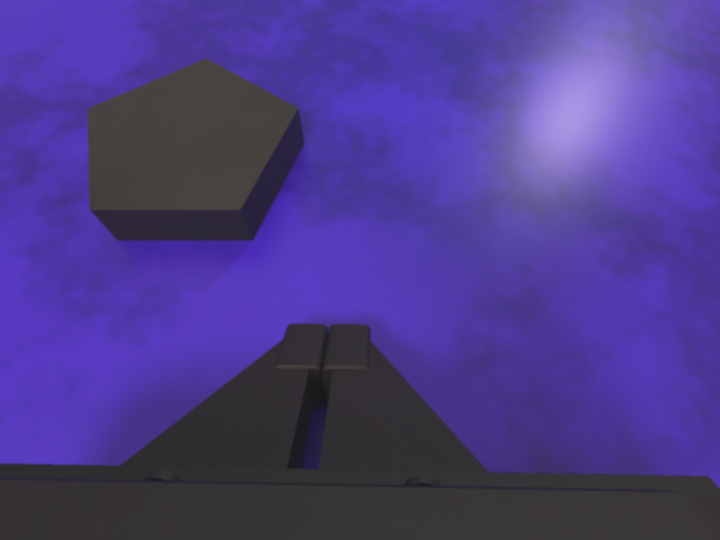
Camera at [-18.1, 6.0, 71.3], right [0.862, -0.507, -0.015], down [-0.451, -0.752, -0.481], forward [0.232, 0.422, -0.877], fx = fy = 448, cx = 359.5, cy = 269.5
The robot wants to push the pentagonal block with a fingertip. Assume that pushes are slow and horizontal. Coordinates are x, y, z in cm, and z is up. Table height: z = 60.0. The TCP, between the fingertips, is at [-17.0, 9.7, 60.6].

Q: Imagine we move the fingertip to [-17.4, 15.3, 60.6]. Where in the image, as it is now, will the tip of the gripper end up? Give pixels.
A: [227, 198]

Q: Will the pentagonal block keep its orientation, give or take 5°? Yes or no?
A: Yes

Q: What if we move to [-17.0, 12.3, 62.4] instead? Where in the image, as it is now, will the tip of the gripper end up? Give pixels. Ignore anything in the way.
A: [273, 232]

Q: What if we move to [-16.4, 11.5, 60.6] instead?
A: [316, 280]
